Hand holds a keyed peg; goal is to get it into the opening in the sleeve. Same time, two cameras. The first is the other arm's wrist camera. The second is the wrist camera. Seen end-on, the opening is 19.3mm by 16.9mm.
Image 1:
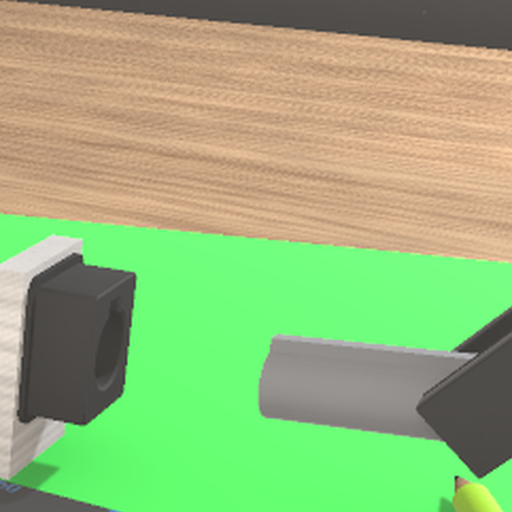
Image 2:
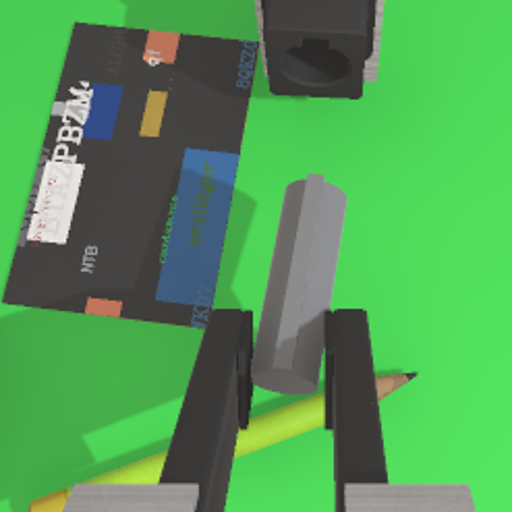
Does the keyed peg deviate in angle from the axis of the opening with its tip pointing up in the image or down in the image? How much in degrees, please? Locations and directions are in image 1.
3.6° down
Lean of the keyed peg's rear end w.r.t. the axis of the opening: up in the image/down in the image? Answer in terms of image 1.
up
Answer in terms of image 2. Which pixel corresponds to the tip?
[316, 196]
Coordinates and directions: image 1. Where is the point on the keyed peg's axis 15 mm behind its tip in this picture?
[344, 391]
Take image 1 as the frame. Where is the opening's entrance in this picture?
[111, 349]
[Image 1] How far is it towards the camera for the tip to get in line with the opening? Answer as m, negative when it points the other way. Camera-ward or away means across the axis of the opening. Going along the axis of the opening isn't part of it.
+0.003
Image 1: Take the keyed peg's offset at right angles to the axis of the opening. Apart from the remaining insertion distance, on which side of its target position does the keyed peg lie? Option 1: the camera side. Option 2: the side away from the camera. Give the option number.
2
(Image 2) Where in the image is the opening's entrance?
[315, 66]
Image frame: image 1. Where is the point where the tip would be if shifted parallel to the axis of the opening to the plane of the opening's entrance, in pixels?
[114, 353]
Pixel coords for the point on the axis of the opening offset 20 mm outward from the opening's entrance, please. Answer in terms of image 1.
[202, 366]
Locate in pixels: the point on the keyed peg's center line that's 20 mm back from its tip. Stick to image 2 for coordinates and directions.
[302, 272]
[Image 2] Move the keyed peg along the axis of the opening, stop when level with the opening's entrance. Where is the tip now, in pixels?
[325, 70]
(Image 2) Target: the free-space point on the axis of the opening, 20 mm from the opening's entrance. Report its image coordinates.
[309, 139]
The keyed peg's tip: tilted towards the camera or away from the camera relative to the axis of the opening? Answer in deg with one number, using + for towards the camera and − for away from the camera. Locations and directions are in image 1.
-6.3
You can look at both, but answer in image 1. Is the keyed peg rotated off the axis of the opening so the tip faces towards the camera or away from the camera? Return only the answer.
away
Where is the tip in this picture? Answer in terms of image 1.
[271, 382]
